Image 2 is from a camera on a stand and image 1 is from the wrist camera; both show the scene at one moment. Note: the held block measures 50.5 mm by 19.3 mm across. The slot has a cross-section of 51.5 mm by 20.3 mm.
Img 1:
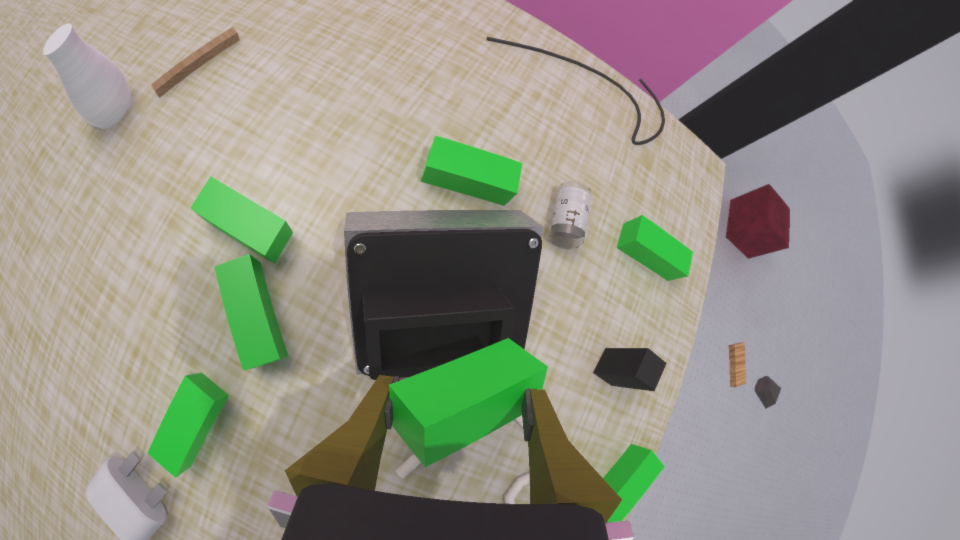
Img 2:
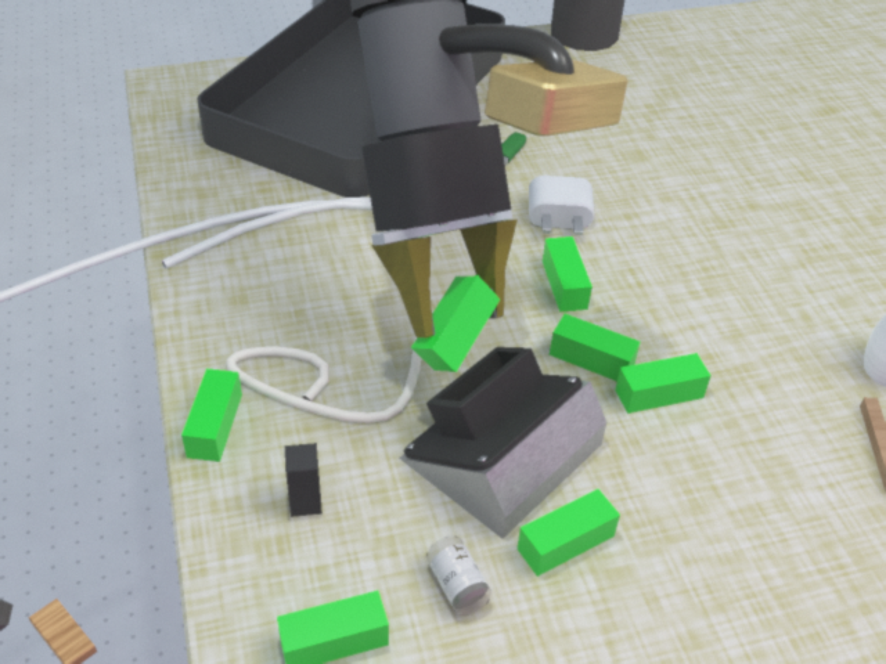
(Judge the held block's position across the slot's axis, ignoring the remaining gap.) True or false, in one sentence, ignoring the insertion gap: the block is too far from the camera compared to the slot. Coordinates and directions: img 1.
False, it is not too far from the camera.

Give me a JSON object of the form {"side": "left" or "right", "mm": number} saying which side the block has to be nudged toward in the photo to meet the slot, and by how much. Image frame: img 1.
{"side": "right", "mm": 0.8}

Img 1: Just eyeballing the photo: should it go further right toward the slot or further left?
It should go further right.

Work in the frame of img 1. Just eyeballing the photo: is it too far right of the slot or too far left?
It's too far left.

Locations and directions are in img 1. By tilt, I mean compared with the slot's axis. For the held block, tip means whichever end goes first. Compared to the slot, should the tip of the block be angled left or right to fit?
Right.

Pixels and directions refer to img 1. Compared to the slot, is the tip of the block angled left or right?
Left.

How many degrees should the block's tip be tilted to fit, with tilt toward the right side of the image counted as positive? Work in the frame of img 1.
21°

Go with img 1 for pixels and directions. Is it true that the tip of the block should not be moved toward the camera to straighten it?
Yes

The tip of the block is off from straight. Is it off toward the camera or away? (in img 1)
toward

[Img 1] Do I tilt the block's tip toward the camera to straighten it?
No.
